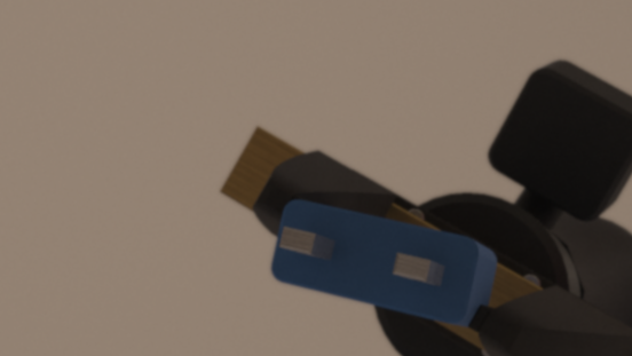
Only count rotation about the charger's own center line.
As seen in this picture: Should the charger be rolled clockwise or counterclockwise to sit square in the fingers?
clockwise

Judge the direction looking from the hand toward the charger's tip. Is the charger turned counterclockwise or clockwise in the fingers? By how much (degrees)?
18° clockwise
